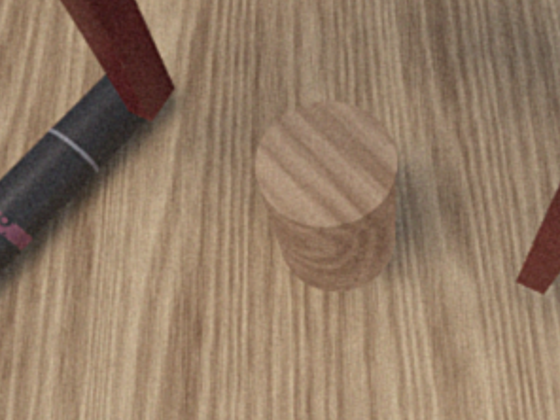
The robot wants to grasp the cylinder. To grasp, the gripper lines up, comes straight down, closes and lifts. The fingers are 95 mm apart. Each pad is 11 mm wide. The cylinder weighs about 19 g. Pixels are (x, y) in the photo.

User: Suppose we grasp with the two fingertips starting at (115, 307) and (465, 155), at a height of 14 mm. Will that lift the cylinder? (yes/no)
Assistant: yes
